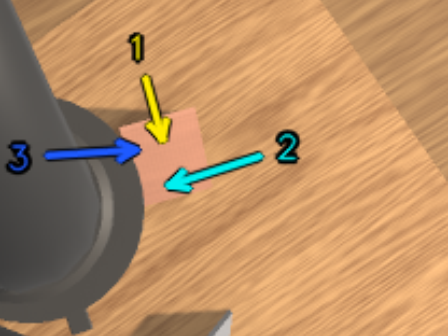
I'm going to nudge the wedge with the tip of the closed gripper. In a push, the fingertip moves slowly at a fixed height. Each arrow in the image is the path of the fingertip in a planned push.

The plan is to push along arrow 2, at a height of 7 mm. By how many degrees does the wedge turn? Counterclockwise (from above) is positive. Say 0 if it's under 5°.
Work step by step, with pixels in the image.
The push goes from (259, 156) to (169, 185).
In the image, it goes mostly left.
The center of mass is at (163, 147).
The push's line passes below the center of mass.
Pushing left, below the center of mass, turns it clockwise.
Answer: -43
